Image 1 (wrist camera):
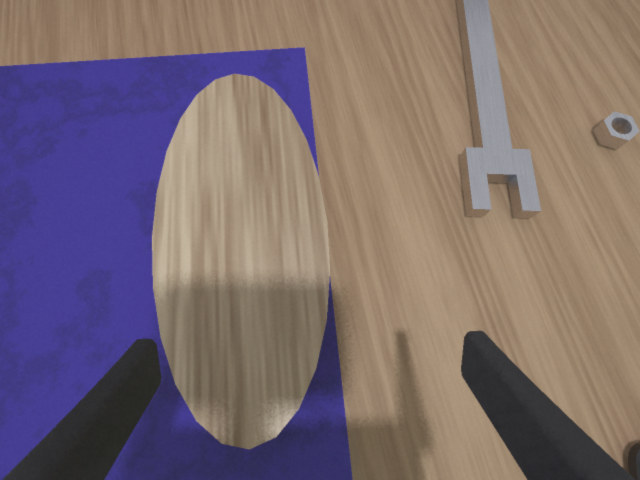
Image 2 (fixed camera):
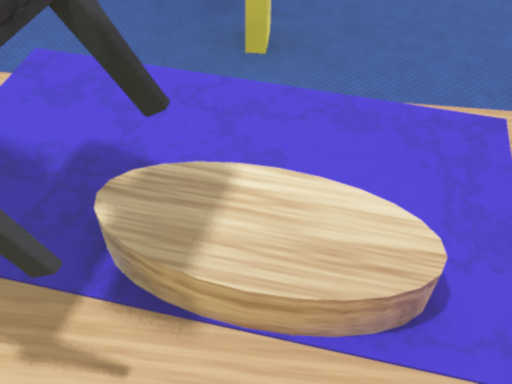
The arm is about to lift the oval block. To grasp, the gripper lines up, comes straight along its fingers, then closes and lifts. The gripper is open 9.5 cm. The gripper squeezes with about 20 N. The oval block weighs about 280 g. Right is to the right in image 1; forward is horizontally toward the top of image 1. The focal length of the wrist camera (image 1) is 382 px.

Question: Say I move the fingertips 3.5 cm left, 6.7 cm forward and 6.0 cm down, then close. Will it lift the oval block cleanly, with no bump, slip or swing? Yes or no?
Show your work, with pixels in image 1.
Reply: Open fingertips: (152, 229) and (336, 226)
Their height above the table: 2.5 cm
Way in: clear.
The fingers overlap it by 2.2 cm from their tips.
Width at the pads: 8.3 cm
Once gripped, the pads press on it head-on.
Weight: about 280 g
Center of mass: (247, 242)
The pads can hold that.
Answer: Yes

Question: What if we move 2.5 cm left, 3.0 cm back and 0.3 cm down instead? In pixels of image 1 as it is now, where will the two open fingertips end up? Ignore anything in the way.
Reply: (61, 469) and (388, 459)

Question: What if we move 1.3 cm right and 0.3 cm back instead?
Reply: (199, 372) and (504, 364)

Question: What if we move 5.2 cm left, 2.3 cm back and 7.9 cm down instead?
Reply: (105, 417) and (302, 412)

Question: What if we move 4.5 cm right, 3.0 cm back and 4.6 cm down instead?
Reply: (306, 442) and (540, 435)

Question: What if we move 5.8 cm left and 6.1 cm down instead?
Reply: (82, 365) and (289, 360)

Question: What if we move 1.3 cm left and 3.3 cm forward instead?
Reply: (134, 257) and (412, 252)
